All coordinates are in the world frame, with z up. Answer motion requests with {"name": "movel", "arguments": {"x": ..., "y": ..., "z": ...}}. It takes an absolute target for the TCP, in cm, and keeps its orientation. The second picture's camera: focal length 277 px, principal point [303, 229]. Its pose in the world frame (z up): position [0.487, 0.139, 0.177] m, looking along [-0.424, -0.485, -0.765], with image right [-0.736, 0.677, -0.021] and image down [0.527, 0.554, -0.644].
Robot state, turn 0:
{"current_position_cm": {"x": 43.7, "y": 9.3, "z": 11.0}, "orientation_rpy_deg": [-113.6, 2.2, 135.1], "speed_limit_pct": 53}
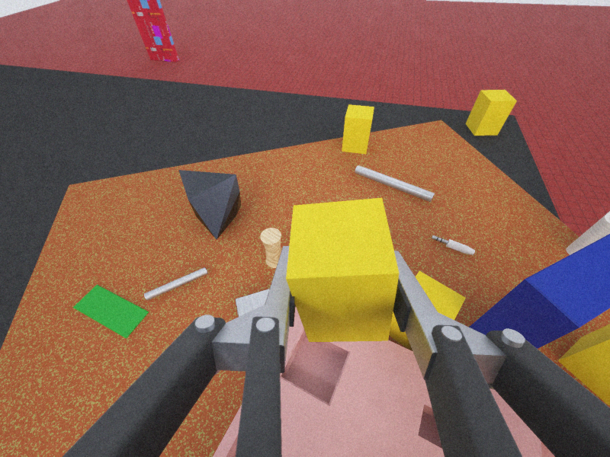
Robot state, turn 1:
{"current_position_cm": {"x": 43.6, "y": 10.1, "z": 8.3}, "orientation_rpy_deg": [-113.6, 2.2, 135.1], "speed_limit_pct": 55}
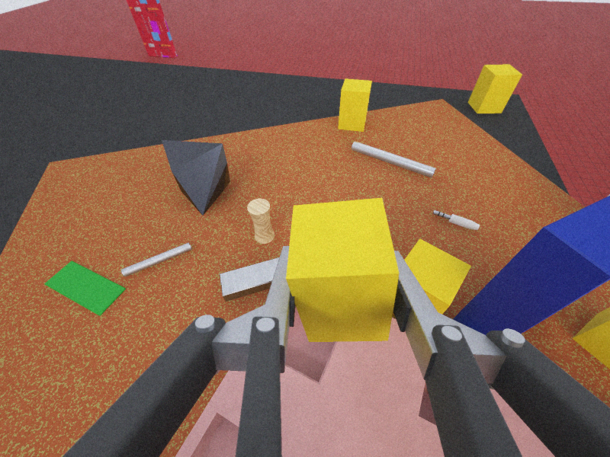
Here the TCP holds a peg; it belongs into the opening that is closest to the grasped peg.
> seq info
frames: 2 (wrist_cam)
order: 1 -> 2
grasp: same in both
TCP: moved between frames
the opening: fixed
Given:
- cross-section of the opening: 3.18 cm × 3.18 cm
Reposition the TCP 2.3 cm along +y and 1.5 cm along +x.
{"name": "movel", "arguments": {"x": 45.1, "y": 12.4, "z": 8.3}}

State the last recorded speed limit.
55%

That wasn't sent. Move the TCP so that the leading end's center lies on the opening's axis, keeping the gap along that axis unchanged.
{"name": "movel", "arguments": {"x": 44.8, "y": 8.7, "z": 8.3}}
